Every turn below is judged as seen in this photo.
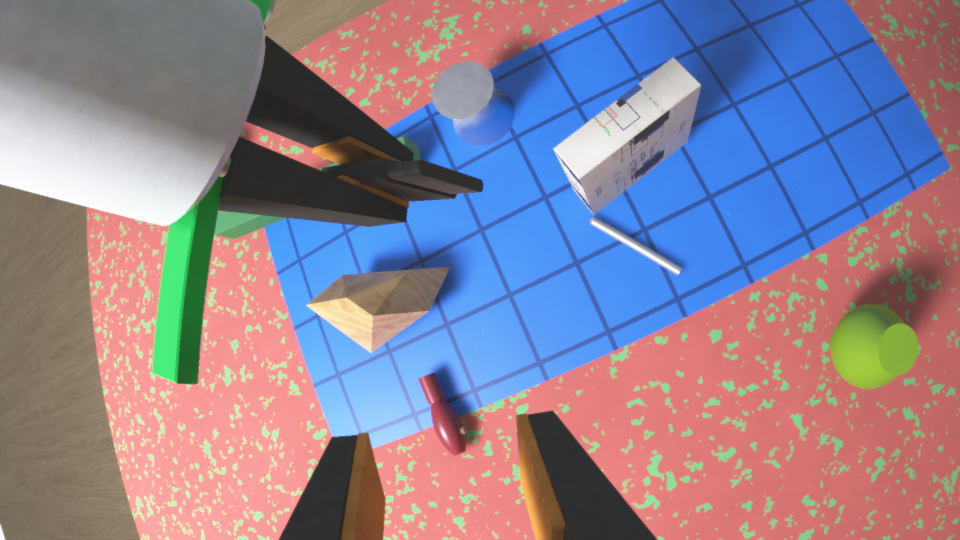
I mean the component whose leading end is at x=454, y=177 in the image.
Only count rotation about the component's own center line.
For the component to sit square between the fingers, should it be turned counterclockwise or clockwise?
Clockwise

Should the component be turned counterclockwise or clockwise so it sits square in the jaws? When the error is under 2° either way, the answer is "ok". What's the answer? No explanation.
Clockwise
